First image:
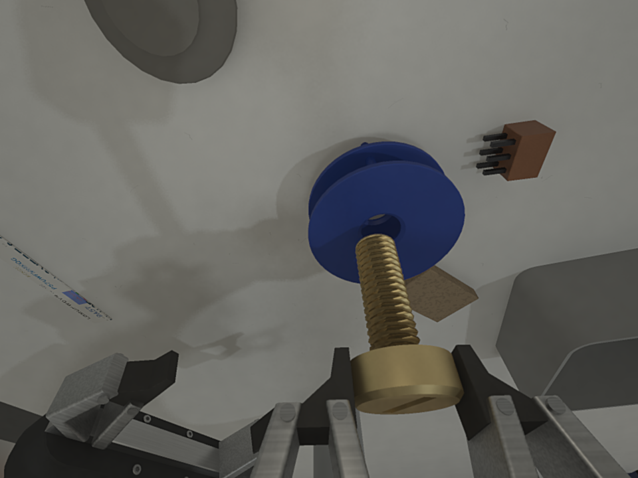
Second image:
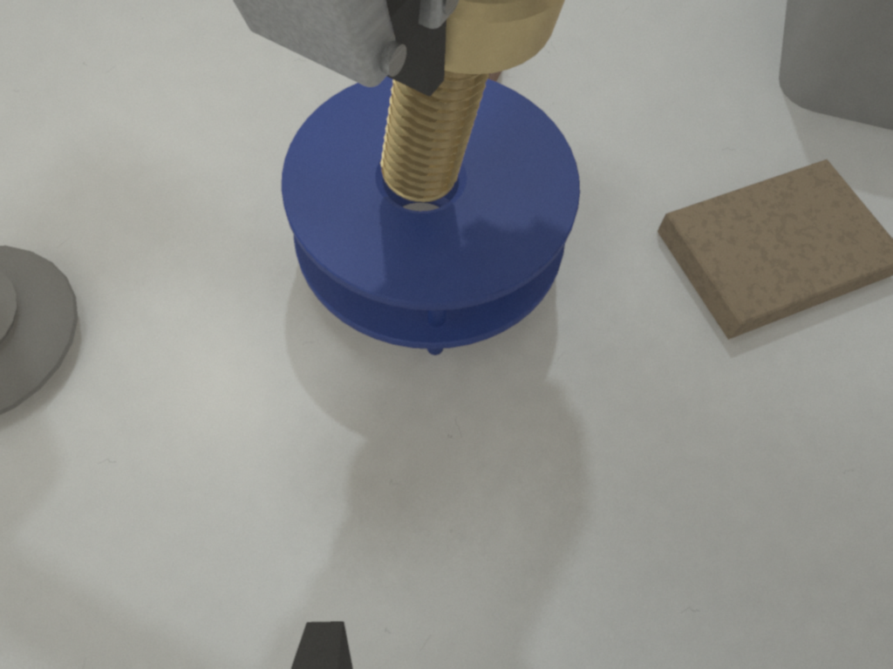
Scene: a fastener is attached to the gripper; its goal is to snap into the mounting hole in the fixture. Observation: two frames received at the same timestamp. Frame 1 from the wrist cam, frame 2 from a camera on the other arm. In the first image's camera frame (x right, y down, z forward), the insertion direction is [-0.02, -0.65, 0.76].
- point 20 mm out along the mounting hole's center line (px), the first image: x=389, y=259
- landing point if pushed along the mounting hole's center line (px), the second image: x=418, y=191
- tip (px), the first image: x=374, y=245

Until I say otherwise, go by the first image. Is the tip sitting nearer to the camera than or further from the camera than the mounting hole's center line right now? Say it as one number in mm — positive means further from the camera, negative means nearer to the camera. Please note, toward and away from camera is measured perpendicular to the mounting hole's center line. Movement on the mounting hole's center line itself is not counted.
0.5
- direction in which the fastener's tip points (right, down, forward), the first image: [-0.03, -0.76, 0.65]
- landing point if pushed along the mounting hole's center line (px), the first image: x=371, y=235

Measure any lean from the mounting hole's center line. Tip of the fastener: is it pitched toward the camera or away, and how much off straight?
Toward, 8.2°

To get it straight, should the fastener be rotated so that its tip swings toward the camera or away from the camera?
Away from the camera
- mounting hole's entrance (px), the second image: x=421, y=176
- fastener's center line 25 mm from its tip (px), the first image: x=383, y=289
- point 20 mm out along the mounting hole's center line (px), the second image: x=421, y=123

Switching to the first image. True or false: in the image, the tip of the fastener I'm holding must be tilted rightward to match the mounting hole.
False

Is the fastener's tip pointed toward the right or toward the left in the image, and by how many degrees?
Toward the right, 2.5°
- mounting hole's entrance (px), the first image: x=381, y=232
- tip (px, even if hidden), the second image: x=418, y=172
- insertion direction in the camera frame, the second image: [-0.04, 0.46, 0.89]
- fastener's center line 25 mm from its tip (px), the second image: x=433, y=106
